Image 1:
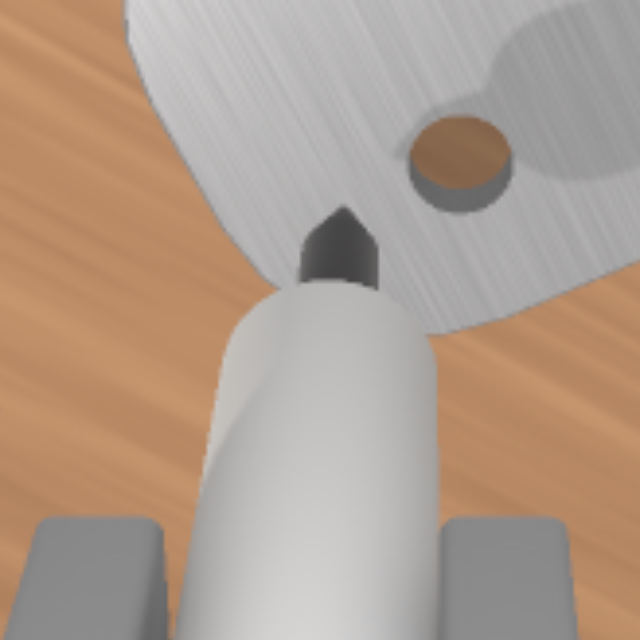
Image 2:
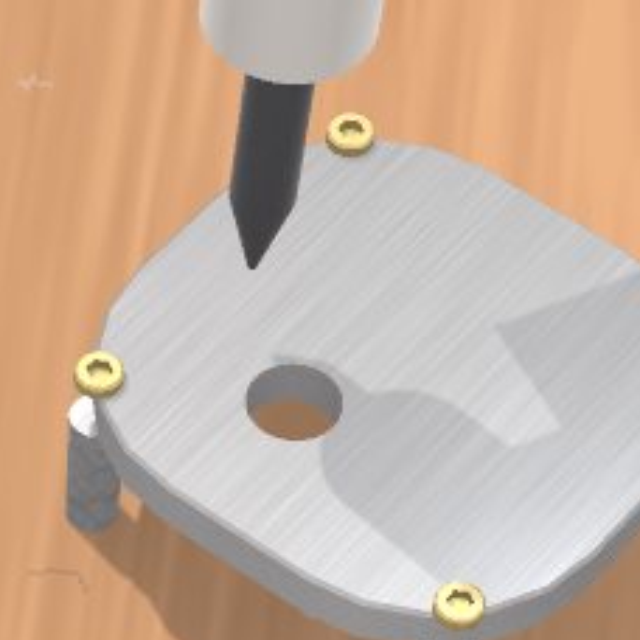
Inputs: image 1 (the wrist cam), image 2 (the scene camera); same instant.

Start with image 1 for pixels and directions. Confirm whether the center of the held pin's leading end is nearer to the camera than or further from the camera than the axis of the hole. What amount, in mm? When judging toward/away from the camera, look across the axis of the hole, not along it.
0.5 mm further

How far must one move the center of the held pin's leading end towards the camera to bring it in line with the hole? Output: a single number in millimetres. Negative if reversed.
0.5

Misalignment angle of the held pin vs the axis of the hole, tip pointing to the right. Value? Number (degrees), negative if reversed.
0

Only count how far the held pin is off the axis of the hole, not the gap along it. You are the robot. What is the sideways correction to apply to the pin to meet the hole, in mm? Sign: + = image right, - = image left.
+9.2 mm

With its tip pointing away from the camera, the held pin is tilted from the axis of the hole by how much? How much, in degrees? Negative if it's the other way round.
2

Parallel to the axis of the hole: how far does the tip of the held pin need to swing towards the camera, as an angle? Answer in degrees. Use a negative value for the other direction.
2
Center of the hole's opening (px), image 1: (460, 165)
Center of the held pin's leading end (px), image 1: (344, 210)
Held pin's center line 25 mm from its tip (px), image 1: (331, 353)
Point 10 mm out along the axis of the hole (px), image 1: (462, 217)
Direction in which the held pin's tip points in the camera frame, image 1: [0.00, -0.48, 0.88]
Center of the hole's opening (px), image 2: (294, 402)
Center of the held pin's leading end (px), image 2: (252, 265)
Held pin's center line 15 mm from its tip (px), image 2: (270, 142)
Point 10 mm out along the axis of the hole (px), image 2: (303, 327)
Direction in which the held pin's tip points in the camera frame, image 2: [-0.02, 0.50, 0.87]
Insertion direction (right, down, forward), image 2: [0.01, 0.49, 0.87]
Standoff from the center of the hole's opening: 8.4 mm
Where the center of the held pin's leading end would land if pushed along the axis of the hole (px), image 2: (245, 329)
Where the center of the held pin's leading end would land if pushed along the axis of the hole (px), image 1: (347, 167)
